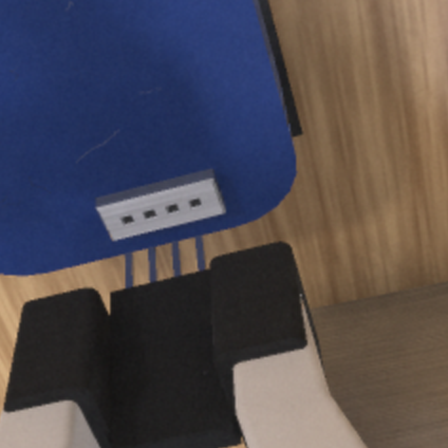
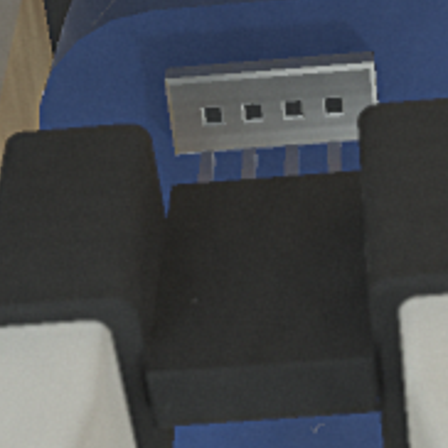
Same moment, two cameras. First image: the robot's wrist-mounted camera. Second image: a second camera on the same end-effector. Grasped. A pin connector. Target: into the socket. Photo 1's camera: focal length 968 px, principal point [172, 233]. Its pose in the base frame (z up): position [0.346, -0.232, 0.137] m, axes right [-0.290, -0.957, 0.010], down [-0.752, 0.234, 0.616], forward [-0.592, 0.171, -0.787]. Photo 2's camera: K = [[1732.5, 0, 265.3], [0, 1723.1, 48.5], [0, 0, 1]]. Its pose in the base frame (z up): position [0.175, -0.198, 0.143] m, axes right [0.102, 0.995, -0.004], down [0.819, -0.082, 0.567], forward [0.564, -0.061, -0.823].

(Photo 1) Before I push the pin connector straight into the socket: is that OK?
Yes. It's lined up and straight, so slide it straight in.
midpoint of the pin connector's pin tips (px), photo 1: [164, 246]
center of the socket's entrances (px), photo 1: [161, 212]
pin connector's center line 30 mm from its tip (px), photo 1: [175, 426]
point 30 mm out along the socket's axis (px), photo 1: [172, 380]
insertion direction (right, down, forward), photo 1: [-0.05, -0.73, 0.69]
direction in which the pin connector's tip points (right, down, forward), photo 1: [-0.05, -0.73, 0.69]
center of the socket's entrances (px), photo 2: [273, 111]
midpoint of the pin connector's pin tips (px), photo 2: [271, 151]
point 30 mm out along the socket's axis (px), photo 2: [266, 307]
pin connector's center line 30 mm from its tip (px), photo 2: [263, 367]
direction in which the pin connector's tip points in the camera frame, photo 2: [0.02, -0.43, 0.90]
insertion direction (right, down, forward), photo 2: [0.02, -0.43, 0.90]
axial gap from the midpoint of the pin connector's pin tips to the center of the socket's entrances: 7.0 mm
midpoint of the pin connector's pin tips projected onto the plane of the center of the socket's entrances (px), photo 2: [272, 112]
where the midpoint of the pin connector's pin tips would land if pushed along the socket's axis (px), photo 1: [161, 211]
